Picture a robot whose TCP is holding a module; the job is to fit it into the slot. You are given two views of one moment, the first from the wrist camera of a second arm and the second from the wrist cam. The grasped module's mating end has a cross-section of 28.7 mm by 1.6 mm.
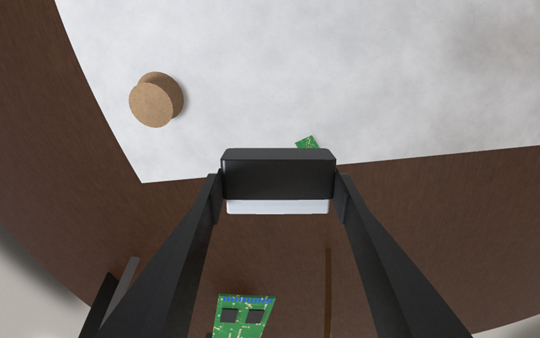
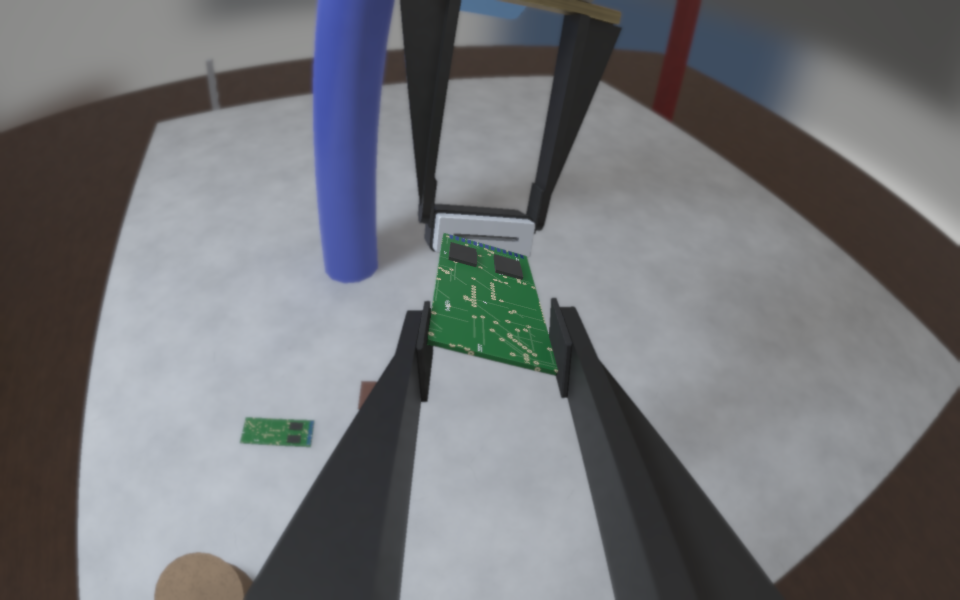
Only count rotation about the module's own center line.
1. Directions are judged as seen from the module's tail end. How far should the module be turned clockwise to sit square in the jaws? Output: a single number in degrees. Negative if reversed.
-18
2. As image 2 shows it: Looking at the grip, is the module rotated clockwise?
Yes
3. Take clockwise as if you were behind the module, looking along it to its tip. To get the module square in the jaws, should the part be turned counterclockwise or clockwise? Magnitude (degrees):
Counterclockwise, 18°
